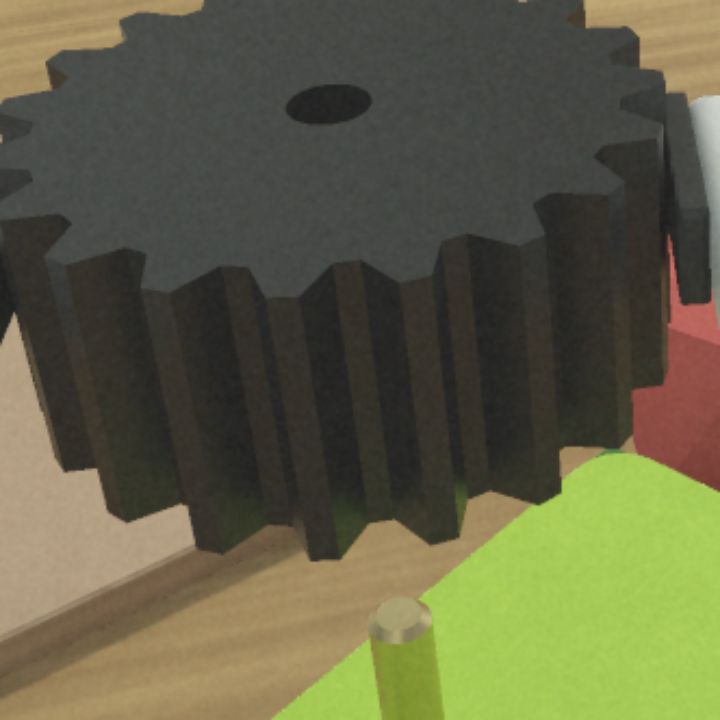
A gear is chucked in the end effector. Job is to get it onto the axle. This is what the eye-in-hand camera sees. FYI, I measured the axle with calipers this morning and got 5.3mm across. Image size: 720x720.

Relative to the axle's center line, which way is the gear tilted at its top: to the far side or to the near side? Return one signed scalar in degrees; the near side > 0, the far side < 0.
0
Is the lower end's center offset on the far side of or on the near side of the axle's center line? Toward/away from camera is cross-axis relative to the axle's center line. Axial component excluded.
Near side
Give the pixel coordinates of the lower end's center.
(361, 343)
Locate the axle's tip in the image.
(398, 613)
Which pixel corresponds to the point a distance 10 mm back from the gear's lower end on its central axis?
(345, 225)
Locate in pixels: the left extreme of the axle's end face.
(375, 617)
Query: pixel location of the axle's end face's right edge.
(421, 609)
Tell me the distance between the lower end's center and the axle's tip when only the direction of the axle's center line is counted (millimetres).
28.8 mm
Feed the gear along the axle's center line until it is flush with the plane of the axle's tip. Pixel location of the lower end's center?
(402, 635)
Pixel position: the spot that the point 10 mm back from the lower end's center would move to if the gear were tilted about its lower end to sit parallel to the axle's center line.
(344, 224)
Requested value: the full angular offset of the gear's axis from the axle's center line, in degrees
0 degrees
